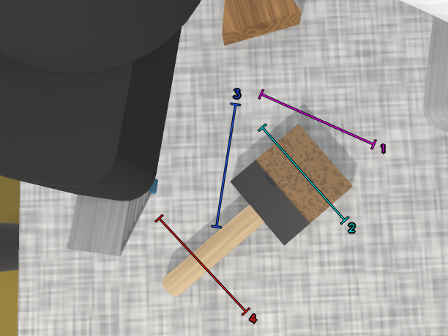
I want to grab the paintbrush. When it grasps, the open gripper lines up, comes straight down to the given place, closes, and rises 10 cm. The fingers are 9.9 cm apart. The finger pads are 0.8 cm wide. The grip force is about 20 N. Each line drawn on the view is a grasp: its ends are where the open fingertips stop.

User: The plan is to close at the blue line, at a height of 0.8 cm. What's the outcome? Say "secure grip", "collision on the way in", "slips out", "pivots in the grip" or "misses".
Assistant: collision on the way in
